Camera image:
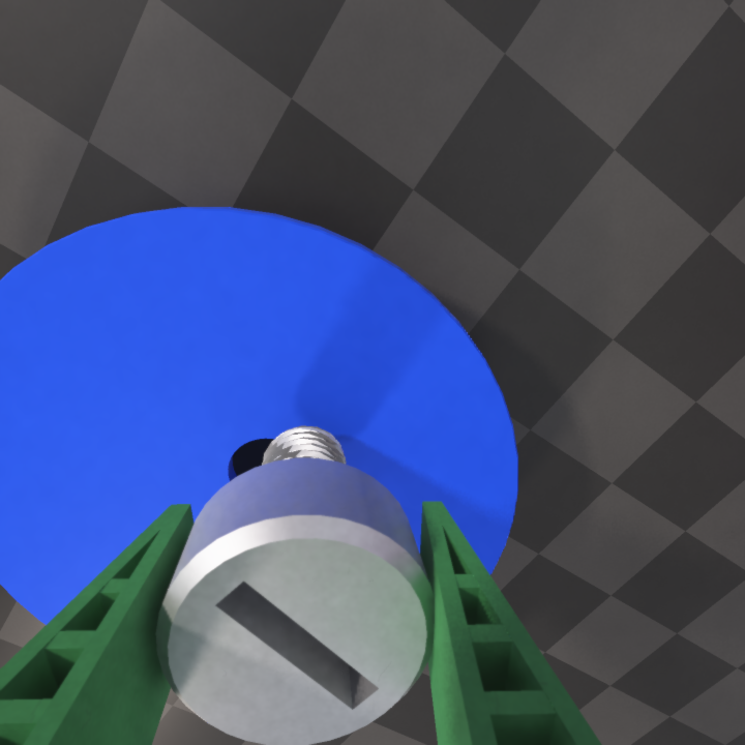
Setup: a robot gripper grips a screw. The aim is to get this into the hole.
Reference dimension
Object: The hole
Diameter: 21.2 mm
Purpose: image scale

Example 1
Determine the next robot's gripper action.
Tilt the screw's back end 4° to the left and 8° further from the camera, pivoting on its leading end. Shift the screw 7.8 mm to the left and 10.1 mm further from the camera. Then push it straight in.
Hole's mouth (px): [269, 474]
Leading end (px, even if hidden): [305, 462]
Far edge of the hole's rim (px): [261, 506]
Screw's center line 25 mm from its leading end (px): [303, 520]
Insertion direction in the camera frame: [-0.02, -0.39, 0.92]
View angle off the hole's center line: 36°
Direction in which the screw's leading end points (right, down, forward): [-0.12, -0.28, 0.95]
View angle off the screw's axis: 26°
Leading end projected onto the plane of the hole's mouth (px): [307, 448]
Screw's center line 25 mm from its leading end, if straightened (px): [291, 534]
